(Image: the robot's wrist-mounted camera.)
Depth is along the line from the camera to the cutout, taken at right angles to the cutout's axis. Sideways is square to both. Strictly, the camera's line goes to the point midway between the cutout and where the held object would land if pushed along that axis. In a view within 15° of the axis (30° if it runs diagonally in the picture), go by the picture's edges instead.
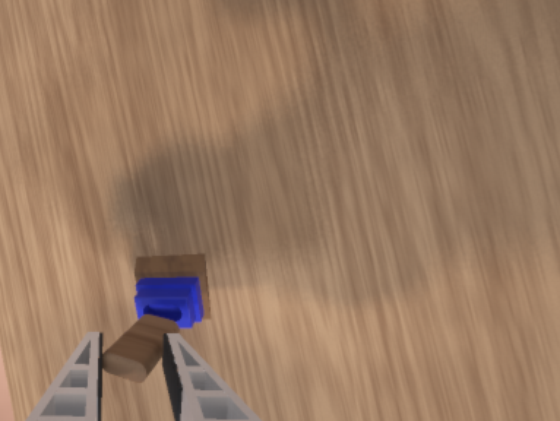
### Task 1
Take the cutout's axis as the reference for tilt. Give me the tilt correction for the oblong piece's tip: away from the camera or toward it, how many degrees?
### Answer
Toward the camera, 4°
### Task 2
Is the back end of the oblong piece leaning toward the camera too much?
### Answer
Yes
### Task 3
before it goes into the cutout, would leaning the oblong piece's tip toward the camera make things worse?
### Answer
no
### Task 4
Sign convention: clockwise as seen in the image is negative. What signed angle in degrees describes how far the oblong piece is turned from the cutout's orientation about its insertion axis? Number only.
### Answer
-12
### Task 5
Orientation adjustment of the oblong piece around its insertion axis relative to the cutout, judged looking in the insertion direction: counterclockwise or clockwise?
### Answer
counterclockwise
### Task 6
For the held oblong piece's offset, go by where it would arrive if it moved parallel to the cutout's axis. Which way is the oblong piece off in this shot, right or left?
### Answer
It's off to the right.
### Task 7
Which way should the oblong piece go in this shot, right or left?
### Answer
It should go left.
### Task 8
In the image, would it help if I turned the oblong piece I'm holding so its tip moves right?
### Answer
No
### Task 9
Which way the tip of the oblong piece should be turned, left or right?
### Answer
It should be turned to the left.
